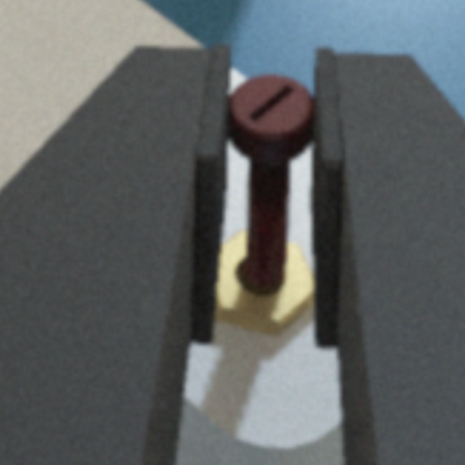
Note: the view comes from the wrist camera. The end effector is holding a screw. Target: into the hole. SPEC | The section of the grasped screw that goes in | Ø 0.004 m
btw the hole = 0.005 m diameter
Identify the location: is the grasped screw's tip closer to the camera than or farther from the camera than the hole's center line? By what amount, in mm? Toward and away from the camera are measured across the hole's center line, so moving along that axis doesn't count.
farther, 0.3 mm
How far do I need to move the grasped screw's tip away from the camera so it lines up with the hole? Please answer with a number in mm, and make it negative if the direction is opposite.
-0.3
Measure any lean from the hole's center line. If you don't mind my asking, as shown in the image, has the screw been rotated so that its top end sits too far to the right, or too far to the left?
Its top end sits 6° too far to the left.
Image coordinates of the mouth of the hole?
x=260, y=274
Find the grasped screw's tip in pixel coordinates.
x=266, y=270
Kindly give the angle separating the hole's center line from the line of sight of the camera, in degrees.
39°
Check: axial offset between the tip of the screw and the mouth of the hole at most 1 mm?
yes
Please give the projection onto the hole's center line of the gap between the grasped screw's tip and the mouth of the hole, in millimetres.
0.4 mm
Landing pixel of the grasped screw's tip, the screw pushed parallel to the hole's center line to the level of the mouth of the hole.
x=265, y=273
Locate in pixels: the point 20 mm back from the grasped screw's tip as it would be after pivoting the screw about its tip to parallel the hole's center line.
x=297, y=122
